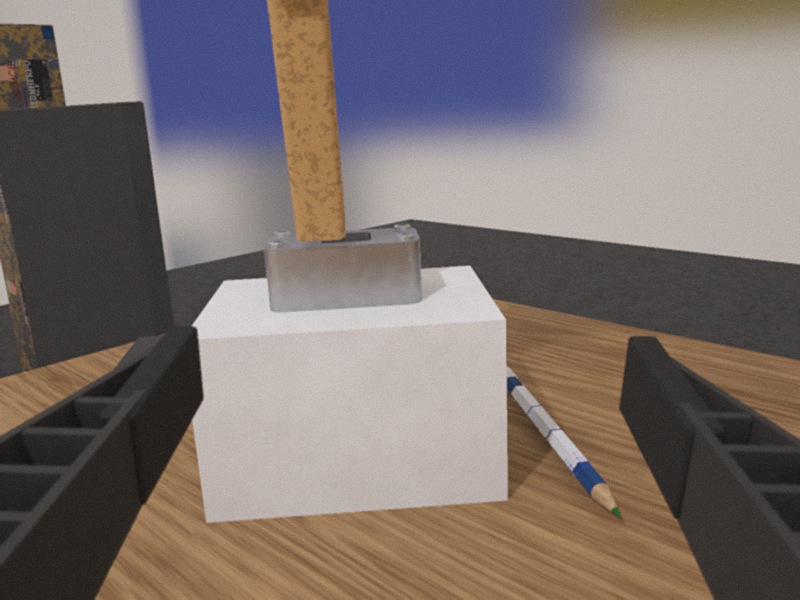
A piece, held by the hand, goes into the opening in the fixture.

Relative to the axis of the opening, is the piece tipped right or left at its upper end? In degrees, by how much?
Left, 1 degree

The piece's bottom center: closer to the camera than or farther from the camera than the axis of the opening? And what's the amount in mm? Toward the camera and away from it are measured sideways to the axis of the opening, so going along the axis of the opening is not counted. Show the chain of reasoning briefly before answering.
Bottom at (321,229), opening at (346,237)
Gap along the axis ≈ 5.9 mm
Pushed straight in, it lands at (322,244)
Its miss has a component of 5.4 px closer to the camera
Scale that way ≈ 0.47 px/mm
Offset = 5.4 / 0.47 = 11.5 mm
Final answer: Closer, 11.5 mm

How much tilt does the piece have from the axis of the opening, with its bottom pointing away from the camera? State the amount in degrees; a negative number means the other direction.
21

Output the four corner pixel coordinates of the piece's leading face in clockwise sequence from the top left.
(300,219), (343,217), (344,239), (298,242)

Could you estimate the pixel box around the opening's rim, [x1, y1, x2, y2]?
[319, 231, 371, 243]

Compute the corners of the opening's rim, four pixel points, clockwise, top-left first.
(322,234), (370,231), (371,240), (319,243)

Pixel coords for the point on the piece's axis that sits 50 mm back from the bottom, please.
(309,105)

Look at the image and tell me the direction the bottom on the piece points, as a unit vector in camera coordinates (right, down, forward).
[0.03, 0.81, 0.59]

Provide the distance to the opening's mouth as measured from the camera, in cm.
30.2 cm

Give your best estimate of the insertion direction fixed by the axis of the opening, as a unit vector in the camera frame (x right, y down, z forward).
[0.05, 0.96, 0.27]

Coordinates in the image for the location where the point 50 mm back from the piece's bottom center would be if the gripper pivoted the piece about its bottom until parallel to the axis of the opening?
(311,95)
